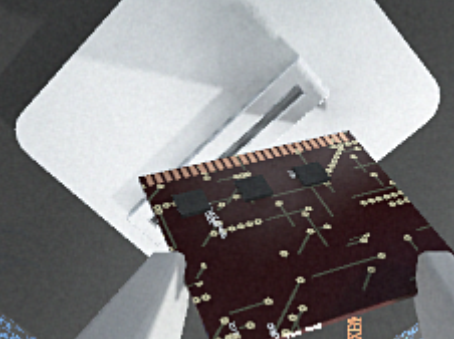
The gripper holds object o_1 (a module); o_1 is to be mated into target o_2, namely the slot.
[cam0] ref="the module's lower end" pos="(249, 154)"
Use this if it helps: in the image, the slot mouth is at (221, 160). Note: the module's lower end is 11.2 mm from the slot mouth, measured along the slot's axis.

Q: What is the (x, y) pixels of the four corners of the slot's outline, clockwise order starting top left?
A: (149, 220), (296, 87), (303, 94), (156, 226)
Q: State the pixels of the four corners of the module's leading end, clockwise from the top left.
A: (140, 175), (346, 130), (345, 135), (141, 181)
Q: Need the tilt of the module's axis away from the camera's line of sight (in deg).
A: 41.8
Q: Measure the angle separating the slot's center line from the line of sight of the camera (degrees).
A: 22.1
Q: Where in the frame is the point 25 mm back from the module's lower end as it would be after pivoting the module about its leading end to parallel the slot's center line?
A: (241, 199)
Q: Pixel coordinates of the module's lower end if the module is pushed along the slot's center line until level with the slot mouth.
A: (252, 138)
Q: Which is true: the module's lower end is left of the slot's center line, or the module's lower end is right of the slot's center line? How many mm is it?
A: 6.2 mm right
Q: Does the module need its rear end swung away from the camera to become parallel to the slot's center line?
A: No
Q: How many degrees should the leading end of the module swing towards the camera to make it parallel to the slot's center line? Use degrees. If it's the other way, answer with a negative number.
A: -10.1
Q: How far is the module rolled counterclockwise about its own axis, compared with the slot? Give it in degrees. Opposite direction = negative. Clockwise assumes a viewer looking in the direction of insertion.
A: -41.9
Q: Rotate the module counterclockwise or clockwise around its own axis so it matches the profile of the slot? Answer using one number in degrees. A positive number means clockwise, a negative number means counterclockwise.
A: -41.9
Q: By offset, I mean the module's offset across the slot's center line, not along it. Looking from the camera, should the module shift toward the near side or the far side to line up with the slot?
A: Far side
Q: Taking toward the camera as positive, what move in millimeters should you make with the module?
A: -7.8 mm
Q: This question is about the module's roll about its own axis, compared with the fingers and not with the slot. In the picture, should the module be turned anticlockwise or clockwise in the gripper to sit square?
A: anticlockwise
